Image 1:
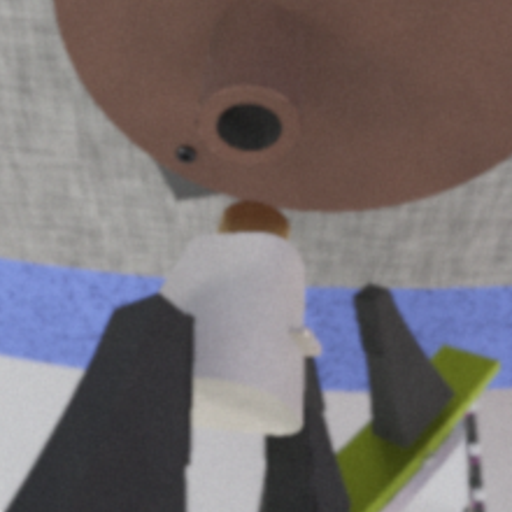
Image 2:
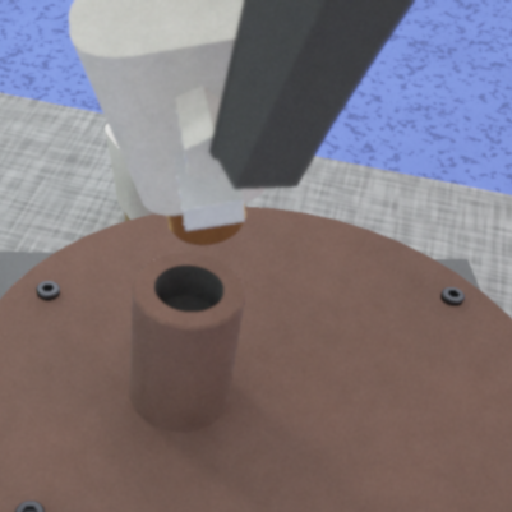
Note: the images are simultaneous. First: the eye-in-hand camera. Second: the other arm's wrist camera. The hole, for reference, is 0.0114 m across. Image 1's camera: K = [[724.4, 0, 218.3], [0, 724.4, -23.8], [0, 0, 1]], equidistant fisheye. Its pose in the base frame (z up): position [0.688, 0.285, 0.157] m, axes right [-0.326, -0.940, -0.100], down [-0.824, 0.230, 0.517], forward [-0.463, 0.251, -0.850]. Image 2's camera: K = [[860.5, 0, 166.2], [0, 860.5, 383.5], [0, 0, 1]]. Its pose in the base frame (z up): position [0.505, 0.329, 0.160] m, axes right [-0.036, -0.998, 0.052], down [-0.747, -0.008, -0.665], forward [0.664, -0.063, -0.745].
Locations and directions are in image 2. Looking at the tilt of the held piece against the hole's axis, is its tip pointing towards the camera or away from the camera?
away

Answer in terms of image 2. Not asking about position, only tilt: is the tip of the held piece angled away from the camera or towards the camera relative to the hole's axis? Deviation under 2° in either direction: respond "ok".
away

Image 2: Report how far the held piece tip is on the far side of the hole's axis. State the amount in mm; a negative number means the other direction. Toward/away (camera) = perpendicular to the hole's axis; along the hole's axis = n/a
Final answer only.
-4.5

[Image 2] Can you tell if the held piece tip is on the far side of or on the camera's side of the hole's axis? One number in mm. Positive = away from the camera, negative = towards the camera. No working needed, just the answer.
-4.5

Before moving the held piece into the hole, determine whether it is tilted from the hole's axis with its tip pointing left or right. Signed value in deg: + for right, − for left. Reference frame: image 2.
10.1

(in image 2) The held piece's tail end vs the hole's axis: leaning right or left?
left
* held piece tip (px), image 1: (256, 221)
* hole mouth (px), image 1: (248, 128)
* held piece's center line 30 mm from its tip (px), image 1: (205, 393)
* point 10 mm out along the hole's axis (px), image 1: (244, 170)
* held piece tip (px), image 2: (207, 220)
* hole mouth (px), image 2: (189, 288)
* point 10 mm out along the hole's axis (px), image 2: (193, 239)
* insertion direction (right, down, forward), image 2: [-0.05, 0.66, 0.75]
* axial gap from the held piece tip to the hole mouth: 17.1 mm
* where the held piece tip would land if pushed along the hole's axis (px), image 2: (197, 308)
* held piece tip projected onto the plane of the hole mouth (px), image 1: (262, 145)

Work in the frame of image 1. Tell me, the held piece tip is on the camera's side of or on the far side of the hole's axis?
far side

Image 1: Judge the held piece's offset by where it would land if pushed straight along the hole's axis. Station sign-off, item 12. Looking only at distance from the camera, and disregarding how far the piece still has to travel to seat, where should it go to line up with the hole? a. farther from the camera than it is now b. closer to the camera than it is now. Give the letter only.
b
